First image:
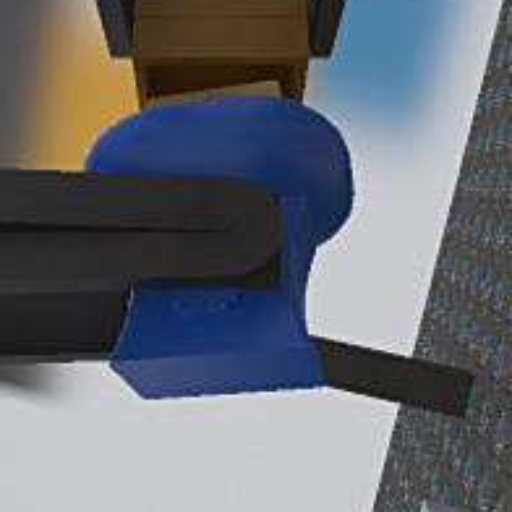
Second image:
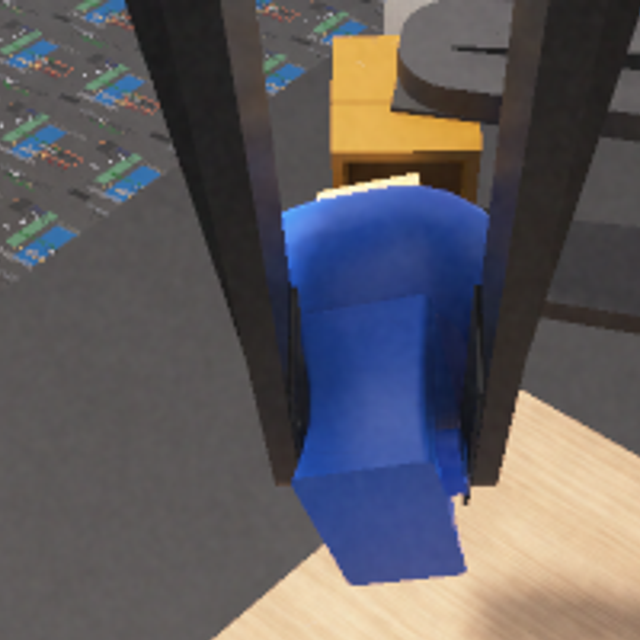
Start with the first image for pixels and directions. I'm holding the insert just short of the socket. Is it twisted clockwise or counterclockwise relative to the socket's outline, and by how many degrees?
Counterclockwise, 13 degrees.
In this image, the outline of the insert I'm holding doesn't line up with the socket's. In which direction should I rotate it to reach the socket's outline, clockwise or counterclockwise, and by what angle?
Clockwise, 13°.
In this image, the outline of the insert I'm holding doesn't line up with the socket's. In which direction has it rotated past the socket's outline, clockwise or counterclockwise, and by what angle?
Counterclockwise, 13°.
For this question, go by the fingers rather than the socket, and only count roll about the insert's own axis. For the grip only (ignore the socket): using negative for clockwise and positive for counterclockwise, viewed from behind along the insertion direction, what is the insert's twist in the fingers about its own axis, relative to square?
13°
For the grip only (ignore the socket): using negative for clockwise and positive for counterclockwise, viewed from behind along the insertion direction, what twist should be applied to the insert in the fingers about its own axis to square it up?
-13°
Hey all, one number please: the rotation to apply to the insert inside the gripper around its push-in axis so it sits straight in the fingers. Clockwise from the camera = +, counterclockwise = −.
13°
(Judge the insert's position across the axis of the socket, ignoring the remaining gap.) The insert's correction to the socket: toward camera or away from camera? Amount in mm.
Toward camera, 3.2 mm.
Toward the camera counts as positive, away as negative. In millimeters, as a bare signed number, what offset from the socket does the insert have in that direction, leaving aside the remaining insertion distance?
-3.2
